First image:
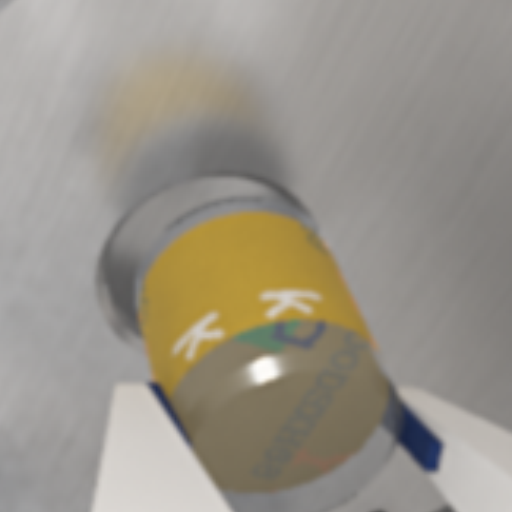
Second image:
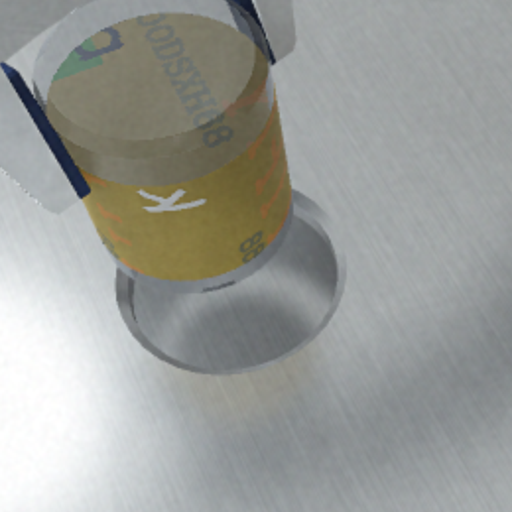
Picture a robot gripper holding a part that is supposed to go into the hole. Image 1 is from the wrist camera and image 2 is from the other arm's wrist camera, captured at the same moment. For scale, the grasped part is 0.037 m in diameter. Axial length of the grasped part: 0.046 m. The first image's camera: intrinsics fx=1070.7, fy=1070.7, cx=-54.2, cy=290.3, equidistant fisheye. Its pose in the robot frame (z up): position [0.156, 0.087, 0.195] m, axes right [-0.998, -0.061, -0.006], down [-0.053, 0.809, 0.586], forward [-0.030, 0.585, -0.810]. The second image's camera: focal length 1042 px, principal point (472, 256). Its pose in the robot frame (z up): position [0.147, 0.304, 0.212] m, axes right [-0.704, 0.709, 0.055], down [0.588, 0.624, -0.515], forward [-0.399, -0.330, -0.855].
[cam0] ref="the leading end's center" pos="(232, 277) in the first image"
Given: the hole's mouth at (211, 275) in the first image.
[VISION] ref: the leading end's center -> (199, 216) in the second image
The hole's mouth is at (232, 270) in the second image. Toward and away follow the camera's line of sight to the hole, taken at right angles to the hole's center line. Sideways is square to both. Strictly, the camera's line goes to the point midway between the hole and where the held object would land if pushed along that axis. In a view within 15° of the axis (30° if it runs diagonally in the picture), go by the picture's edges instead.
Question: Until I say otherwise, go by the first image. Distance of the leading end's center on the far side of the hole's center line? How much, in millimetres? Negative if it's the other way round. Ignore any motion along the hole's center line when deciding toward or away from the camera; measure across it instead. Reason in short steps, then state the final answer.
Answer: The first image: leading end at (232, 277), hole at (211, 275)
The second image: leading end at (199, 216), hole at (232, 270)
Let g be the gap along the axis, d the offset away from the first image's camera, and s the offset to the right in the first image
s ≈ 3.6 mm
In the first image it looks 1.6 mm out along the axis: 0.61 g + 0.8 d - 0.01 s = 1.6
In the second image it looks 12.0 mm out along the axis: 0.52 g - 0.51 d + 0.68 s = 12.0
Solving: g = 11.7 mm, d = -6.8 mm
Answer: -6.8
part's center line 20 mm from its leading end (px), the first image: (256, 345)
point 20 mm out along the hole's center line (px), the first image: (232, 338)
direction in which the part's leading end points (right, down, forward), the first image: [0.01, -0.59, 0.81]
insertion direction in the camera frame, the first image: [0.01, -0.59, 0.81]
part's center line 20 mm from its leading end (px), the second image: (180, 155)
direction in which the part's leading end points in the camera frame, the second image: [-0.06, 0.51, 0.86]
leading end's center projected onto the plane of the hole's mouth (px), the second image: (208, 247)
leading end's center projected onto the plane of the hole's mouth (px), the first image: (219, 242)

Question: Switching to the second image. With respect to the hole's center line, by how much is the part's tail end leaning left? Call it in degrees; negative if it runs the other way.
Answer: 0
